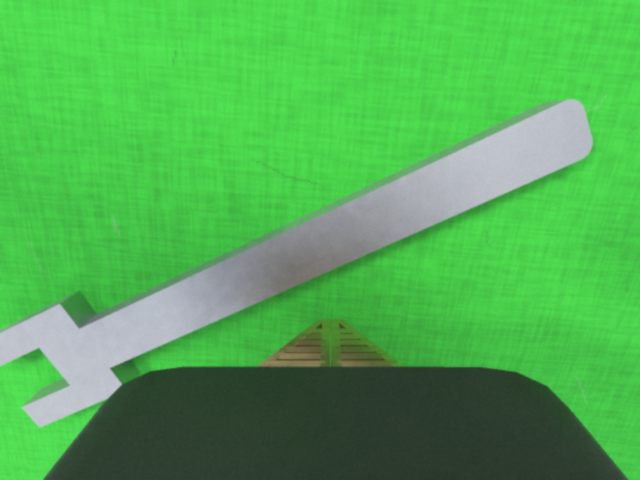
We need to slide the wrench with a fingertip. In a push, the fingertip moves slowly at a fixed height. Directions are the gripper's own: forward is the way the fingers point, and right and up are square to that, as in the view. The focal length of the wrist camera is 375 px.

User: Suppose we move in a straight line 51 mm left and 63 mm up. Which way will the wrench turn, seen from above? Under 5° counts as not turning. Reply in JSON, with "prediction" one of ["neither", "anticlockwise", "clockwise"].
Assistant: {"prediction": "anticlockwise"}
